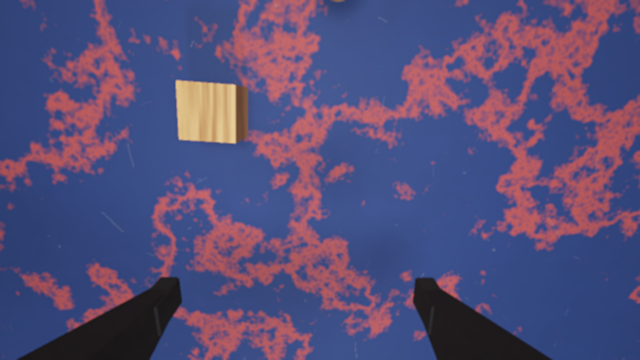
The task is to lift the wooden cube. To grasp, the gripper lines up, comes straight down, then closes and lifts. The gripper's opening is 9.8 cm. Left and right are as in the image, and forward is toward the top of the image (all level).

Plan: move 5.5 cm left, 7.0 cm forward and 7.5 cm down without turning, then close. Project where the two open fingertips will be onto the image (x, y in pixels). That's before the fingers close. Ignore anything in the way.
(129, 112) and (292, 114)

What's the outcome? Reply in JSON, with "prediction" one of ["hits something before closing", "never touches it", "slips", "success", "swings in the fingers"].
{"prediction": "success"}

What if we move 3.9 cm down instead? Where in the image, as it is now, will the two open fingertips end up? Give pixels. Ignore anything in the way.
(212, 245) and (390, 246)

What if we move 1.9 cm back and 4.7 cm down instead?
(220, 268) and (385, 268)

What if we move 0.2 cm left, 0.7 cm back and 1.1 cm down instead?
(189, 288) and (400, 289)
